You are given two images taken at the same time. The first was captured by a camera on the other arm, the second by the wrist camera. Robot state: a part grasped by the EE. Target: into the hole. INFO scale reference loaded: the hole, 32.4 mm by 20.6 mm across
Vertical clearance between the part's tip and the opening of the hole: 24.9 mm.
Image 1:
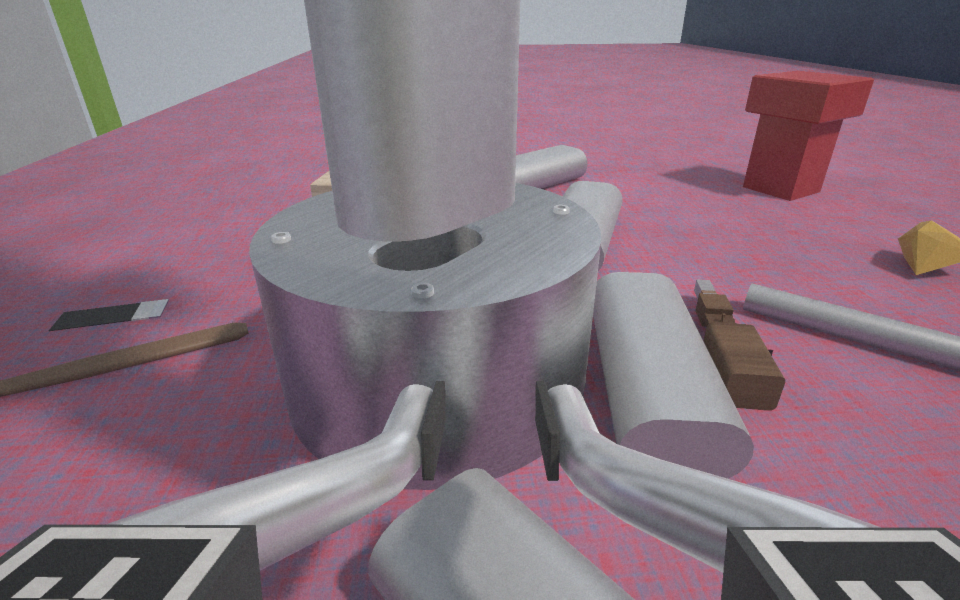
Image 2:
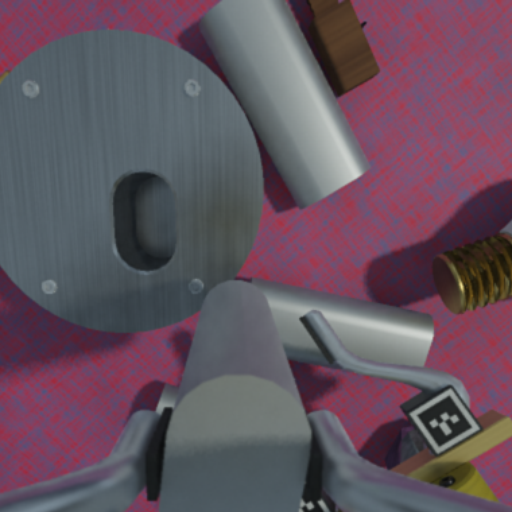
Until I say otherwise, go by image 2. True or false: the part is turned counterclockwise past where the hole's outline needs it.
False
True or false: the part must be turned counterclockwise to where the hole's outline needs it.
True
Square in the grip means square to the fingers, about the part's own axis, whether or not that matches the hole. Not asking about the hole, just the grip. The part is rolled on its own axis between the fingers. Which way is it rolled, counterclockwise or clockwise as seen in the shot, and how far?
Clockwise, 8°
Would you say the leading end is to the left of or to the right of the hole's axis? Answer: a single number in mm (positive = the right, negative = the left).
29.3
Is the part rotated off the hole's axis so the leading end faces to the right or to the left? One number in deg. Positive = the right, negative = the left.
0
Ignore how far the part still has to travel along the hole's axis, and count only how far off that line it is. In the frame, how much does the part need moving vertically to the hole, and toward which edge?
30.8 mm, toward the top edge
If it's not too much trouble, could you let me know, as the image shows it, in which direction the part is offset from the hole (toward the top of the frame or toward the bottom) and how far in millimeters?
Toward the bottom of the frame, 30.8 mm
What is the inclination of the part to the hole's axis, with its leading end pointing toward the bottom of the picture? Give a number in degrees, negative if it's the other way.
0
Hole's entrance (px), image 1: (429, 243)
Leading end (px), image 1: (430, 206)
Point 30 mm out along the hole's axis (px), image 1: (422, 124)
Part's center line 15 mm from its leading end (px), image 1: (425, 113)
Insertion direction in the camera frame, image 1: [0.00, 0.87, 0.48]
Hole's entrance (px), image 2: (144, 222)
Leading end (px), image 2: (232, 333)
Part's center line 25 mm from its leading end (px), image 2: (233, 360)
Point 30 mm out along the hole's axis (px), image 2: (124, 228)
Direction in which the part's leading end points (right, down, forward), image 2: [0.01, -0.25, 0.97]
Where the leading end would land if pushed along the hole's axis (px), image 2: (233, 314)
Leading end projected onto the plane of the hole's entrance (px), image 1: (437, 332)
